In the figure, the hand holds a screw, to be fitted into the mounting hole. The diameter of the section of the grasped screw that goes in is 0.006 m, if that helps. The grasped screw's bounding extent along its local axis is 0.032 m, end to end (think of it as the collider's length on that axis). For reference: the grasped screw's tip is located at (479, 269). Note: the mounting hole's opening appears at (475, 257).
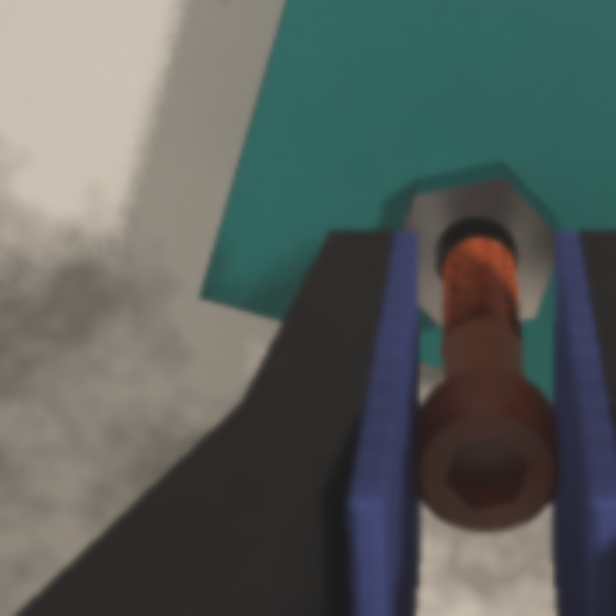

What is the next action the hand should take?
It's lined up and straight, so push it straight in.
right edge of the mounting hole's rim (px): (519, 256)
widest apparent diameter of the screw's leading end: 70 px
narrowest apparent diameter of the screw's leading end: 64 px
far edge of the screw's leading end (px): (479, 302)
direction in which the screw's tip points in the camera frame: [-0.02, -0.28, 0.96]
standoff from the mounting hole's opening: 2.8 mm
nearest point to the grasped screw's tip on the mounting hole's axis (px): (476, 270)
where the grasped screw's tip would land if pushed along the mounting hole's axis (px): (479, 256)
